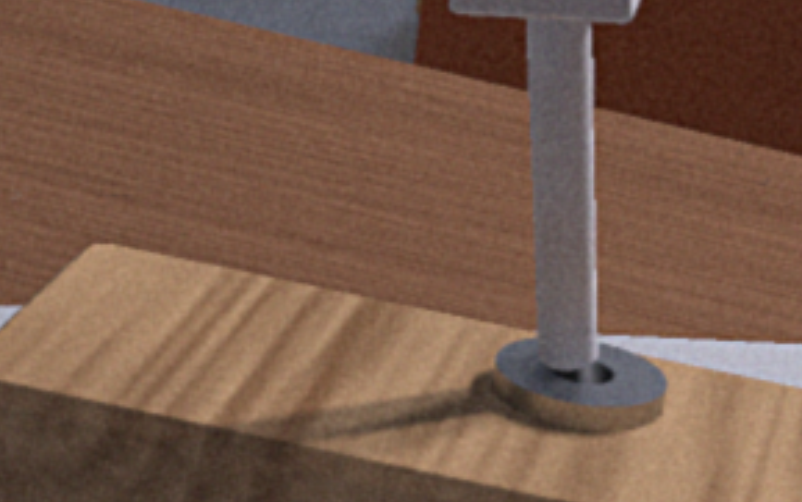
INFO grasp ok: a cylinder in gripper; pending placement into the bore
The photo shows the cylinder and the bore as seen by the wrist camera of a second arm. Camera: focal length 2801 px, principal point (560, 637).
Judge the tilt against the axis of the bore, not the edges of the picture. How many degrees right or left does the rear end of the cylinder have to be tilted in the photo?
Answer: 9° right.
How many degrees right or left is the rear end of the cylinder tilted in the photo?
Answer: 9° left.
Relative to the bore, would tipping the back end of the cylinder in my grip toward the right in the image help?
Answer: Yes
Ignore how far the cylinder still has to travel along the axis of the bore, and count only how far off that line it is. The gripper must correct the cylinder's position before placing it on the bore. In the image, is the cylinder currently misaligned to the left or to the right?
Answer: To the left
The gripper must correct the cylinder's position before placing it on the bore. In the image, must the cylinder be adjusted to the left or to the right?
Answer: To the right
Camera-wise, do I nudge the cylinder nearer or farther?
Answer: nearer
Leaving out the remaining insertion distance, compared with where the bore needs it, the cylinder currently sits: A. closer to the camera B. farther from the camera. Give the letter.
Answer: B
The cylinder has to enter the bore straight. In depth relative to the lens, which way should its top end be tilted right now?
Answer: Away from the lens
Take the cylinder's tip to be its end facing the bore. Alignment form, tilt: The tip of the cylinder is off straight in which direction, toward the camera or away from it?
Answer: The tip is off straight by 10° away from the camera.
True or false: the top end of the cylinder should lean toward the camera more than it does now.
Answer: False
